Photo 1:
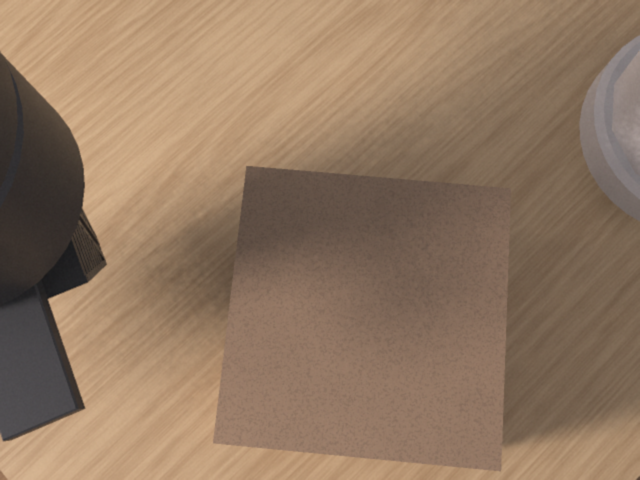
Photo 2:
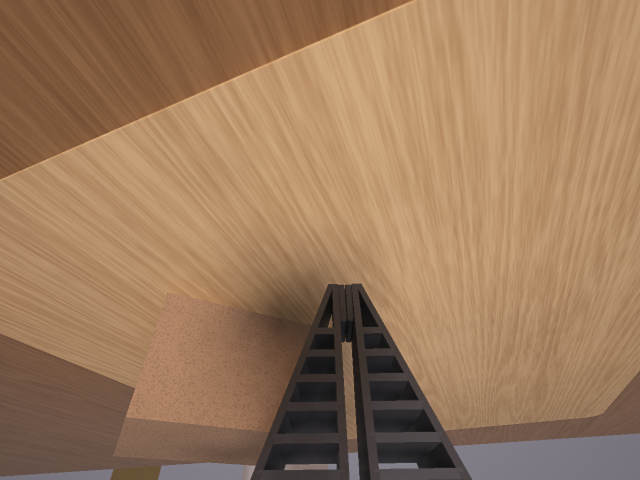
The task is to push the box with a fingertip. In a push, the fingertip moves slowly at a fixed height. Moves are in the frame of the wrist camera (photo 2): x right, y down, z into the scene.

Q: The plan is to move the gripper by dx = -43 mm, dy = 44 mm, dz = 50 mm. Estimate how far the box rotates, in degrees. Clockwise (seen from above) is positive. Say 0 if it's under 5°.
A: 0

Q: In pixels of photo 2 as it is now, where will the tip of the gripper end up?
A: (256, 363)
